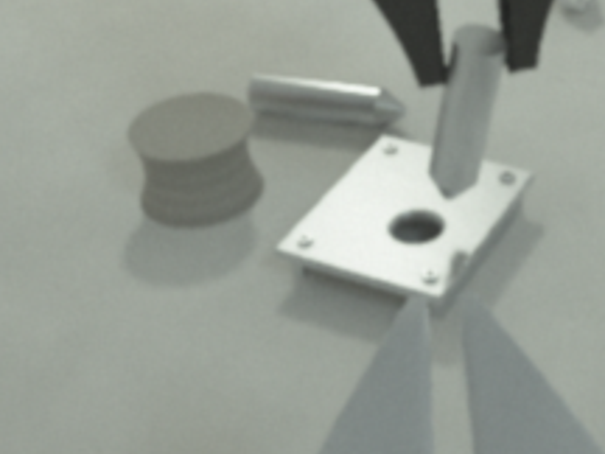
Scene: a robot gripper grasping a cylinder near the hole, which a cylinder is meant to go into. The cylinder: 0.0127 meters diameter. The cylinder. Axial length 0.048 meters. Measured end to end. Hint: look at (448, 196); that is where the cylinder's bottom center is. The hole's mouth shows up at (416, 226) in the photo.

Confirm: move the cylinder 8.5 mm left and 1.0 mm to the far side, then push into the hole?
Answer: Not yet. Tilt the cylinder's tail end 11 degrees left and 6 degrees to the far side, pivoting on its bottom. Then make that move, and slide it straight in.

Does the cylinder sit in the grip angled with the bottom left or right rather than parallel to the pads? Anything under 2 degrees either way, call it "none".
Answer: Left

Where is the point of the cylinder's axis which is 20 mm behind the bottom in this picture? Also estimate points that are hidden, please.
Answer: (461, 134)

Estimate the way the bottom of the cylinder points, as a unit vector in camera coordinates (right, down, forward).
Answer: [-0.18, 0.77, 0.61]

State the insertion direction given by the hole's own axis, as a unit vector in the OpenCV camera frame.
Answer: [0.03, 0.83, 0.56]

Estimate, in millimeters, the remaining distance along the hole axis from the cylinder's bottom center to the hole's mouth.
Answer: 9.3 mm

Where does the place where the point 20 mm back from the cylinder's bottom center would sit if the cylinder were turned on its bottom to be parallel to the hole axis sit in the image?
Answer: (444, 129)

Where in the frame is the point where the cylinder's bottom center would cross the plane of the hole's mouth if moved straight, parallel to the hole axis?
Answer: (450, 226)
